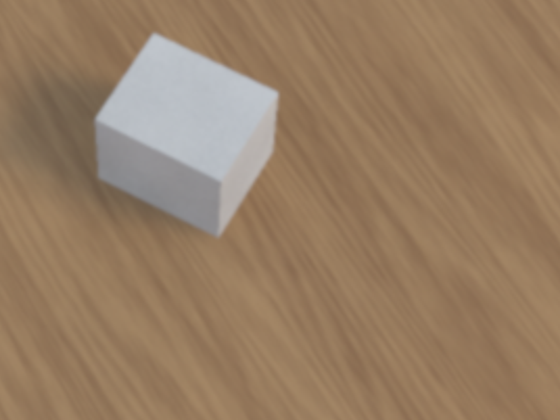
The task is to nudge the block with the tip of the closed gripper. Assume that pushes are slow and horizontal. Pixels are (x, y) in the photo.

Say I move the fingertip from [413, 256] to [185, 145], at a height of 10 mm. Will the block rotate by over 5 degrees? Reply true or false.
false
